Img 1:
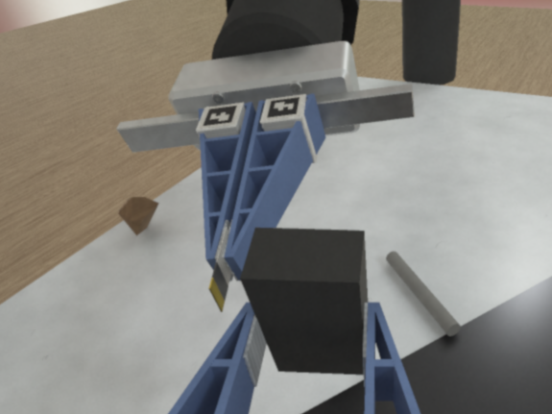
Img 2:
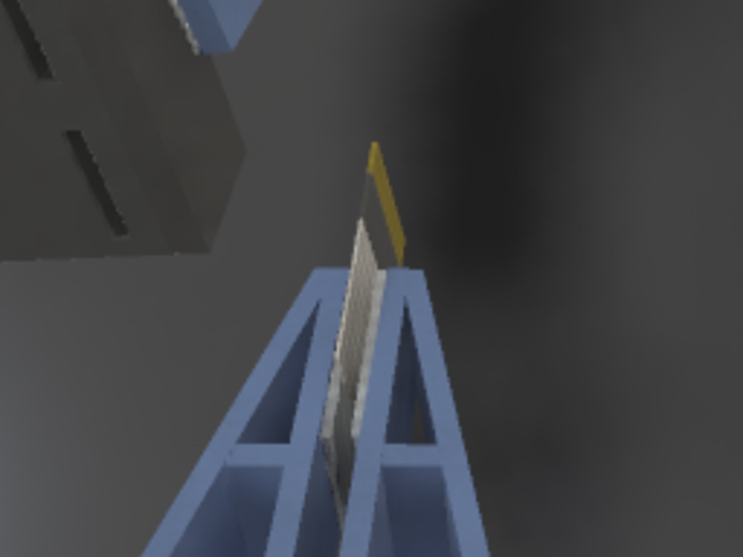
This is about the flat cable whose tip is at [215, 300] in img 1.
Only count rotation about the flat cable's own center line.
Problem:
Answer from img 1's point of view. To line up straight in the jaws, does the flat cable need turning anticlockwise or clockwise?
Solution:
Anticlockwise
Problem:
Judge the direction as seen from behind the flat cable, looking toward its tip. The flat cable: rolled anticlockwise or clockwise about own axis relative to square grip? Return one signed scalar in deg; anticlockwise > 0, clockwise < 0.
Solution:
7
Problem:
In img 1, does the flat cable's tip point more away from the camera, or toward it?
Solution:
Toward
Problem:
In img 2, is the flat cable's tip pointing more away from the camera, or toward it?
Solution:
Away
